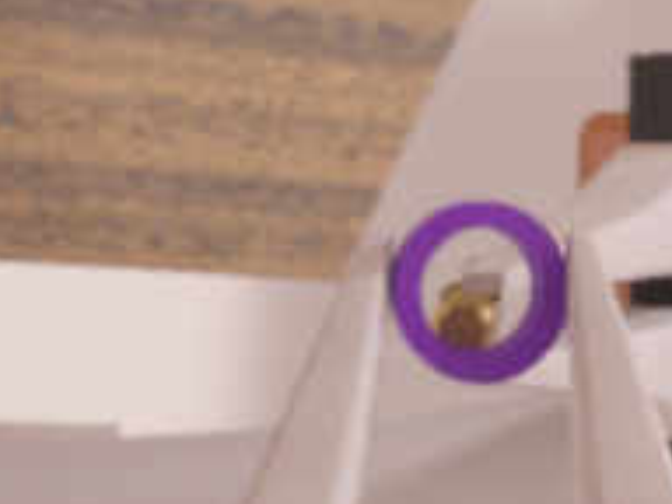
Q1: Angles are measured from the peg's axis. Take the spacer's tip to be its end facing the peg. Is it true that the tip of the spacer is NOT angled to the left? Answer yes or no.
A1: no

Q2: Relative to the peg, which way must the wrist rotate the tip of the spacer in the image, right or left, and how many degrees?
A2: Right, 12 degrees

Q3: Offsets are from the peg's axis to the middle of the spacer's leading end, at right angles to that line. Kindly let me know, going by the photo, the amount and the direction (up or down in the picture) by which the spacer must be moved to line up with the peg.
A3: Down, 5.4 mm

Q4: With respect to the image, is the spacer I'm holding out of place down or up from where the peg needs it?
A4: up

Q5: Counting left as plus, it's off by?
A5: -1.3 mm

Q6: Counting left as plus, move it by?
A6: 1.3 mm
